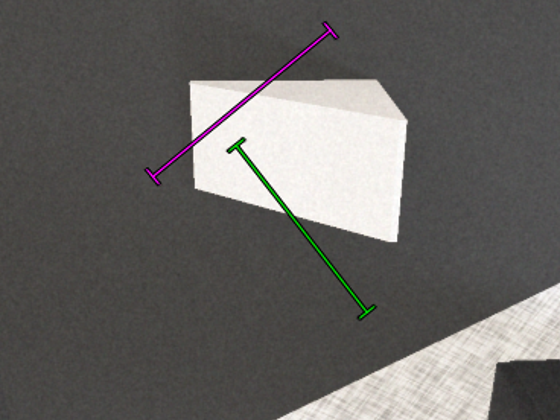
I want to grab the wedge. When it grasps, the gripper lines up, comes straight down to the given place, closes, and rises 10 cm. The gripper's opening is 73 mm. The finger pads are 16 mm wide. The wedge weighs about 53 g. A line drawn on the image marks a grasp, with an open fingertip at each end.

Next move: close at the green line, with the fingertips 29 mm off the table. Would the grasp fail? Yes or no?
Yes
